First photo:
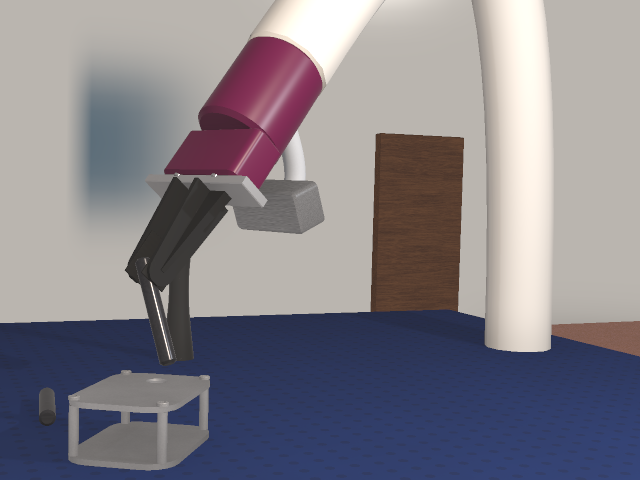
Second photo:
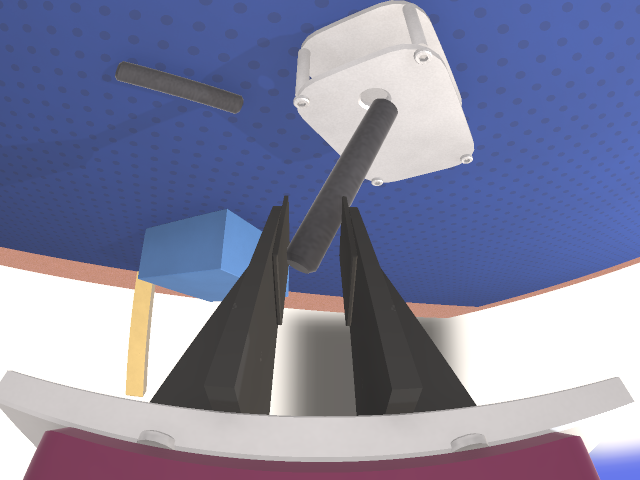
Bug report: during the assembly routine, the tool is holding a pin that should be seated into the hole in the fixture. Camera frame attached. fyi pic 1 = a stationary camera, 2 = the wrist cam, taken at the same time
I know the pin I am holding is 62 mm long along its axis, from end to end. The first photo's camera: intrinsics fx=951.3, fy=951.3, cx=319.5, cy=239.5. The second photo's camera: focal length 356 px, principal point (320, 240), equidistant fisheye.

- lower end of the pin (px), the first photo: (168, 364)
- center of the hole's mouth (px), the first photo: (157, 380)
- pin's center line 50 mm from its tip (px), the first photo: (147, 279)
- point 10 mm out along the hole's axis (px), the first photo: (157, 362)
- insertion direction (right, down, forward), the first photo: [-0.03, 1.00, 0.06]
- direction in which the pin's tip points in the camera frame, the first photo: [0.28, 0.92, -0.27]
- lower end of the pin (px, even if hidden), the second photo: (386, 106)
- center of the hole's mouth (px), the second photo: (374, 99)
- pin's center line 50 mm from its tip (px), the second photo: (319, 227)
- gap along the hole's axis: 0.88 cm
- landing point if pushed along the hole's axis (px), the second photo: (383, 88)
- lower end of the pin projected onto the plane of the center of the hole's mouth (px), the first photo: (168, 380)

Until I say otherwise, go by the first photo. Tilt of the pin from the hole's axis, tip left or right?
right

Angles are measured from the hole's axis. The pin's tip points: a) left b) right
b

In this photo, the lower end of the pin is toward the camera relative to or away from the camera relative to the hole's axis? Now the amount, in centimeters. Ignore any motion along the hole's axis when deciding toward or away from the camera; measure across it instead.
away, 0.19 cm

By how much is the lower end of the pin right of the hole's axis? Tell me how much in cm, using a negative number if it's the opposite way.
0.62

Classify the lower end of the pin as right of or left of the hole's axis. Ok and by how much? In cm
right, 0.62 cm

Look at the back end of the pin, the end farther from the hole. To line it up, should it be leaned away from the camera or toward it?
Toward it

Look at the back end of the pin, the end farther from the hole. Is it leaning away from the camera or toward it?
Away
